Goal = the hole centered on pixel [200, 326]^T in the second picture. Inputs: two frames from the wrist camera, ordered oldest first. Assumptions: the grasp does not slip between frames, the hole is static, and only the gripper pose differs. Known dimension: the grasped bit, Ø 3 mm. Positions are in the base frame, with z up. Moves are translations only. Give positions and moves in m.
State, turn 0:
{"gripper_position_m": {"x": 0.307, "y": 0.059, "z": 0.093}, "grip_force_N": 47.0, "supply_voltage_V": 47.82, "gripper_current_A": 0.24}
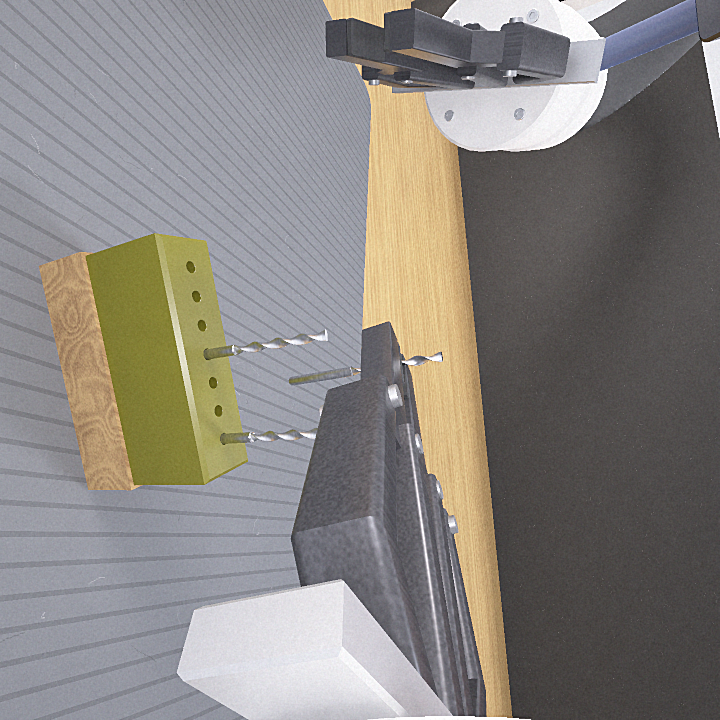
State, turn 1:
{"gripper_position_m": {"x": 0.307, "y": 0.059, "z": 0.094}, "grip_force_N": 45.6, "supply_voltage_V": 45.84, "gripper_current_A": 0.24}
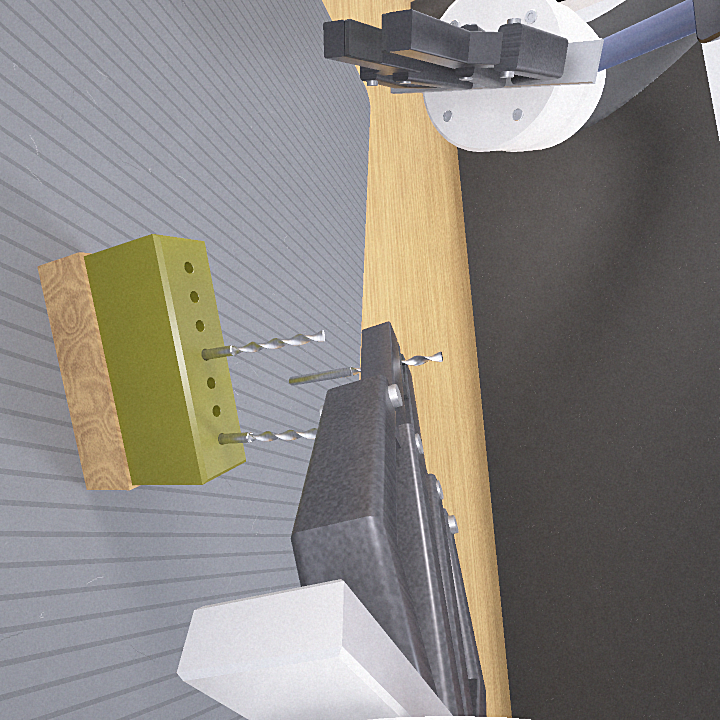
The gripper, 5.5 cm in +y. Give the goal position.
{"x": 0.307, "y": 0.114, "z": 0.094}
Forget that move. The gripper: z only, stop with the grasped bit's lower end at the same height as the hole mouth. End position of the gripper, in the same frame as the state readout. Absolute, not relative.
{"x": 0.307, "y": 0.059, "z": 0.084}
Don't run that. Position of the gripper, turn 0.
{"x": 0.307, "y": 0.059, "z": 0.093}
